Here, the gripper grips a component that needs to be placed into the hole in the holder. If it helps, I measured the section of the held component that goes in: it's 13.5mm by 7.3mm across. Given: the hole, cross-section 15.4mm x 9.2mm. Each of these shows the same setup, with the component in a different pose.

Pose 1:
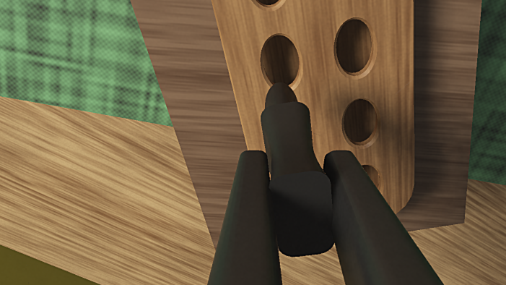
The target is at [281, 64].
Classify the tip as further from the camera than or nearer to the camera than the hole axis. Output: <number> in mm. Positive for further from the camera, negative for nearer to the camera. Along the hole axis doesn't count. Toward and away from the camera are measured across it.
+0.7
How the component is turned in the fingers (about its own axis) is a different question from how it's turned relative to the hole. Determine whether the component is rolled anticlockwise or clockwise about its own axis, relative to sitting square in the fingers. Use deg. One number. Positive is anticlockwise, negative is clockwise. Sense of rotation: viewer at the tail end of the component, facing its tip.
+10
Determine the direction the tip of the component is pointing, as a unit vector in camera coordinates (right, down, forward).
[0.00, -0.54, 0.84]
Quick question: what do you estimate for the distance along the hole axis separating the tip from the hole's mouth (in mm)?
19.9 mm

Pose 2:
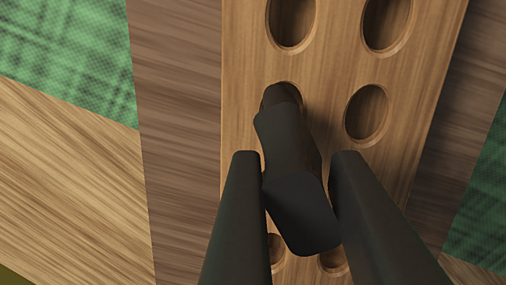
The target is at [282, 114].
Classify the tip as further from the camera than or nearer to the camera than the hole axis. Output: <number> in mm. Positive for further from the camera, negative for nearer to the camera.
-1.8
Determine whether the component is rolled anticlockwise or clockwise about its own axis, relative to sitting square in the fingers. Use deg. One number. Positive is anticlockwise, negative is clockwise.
+25
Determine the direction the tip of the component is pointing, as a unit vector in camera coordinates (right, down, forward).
[0.00, -0.54, 0.84]
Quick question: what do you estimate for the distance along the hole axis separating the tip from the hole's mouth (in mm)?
0.3 mm

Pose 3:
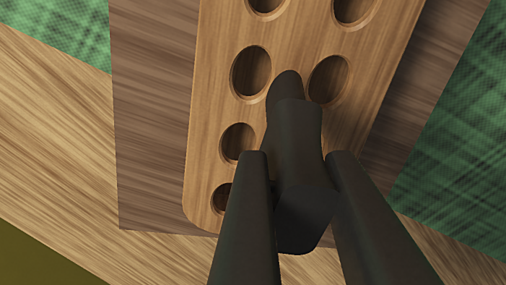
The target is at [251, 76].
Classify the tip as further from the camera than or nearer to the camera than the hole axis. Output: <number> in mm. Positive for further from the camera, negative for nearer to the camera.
-1.6
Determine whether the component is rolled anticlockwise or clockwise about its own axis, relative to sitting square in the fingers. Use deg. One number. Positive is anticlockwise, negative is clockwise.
-11
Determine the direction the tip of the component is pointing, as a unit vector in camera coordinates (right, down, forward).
[0.02, -0.66, 0.75]
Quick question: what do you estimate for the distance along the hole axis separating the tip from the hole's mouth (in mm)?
10.3 mm

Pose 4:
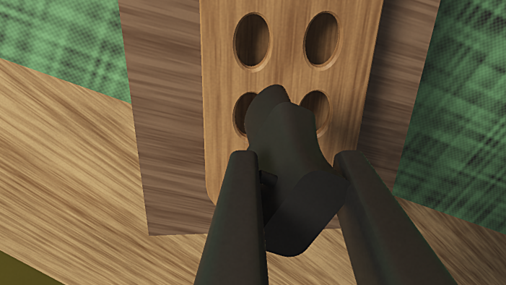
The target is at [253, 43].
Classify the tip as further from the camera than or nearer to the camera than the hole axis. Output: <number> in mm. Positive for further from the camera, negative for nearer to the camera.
+4.2
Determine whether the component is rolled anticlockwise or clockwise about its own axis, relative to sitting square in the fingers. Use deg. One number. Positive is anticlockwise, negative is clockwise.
-28
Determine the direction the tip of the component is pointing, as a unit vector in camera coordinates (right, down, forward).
[-0.12, -0.53, 0.84]
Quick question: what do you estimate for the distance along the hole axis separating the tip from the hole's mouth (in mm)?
26.4 mm
